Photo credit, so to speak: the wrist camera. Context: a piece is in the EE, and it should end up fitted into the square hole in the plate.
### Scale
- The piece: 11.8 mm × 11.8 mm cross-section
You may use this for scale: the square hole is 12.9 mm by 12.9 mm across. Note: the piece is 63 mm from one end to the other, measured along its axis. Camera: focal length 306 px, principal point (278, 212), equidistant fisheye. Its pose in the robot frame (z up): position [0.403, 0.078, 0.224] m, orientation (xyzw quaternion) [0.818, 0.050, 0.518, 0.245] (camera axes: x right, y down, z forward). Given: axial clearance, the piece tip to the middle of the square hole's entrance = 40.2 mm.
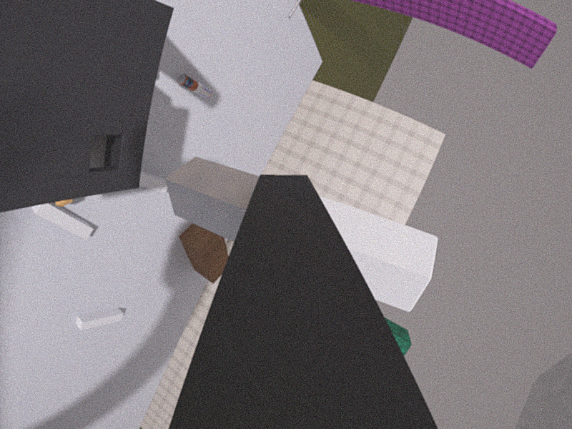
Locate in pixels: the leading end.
(183, 185)
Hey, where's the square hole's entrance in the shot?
(106, 153)
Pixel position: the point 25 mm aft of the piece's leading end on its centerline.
(263, 215)
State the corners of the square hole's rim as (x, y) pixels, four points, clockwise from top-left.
(92, 136), (123, 135), (119, 169), (89, 172)
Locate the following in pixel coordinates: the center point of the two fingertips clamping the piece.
(282, 206)
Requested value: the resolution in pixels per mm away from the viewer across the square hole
2.2
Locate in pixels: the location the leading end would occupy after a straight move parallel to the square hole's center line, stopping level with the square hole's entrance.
(108, 151)
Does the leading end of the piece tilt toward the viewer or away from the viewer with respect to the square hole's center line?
toward
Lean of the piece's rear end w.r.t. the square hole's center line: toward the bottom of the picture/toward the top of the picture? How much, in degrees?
2° up
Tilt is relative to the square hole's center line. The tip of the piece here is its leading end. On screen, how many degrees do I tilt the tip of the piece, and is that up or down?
2°, up
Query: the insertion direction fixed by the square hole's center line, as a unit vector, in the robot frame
[0.00, -0.12, -0.99]
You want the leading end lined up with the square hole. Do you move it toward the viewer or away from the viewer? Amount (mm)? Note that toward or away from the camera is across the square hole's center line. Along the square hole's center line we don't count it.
0.4 mm toward
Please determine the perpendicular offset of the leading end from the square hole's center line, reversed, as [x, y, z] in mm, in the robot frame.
[-0.7, -0.6, 0.1]
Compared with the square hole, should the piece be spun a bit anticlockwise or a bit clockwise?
clockwise
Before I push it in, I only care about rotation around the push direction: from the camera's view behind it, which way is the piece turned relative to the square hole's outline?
Counterclockwise
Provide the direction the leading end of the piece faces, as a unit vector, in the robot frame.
[-0.05, -0.14, -0.99]
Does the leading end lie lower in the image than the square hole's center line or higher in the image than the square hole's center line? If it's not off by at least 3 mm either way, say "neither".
neither
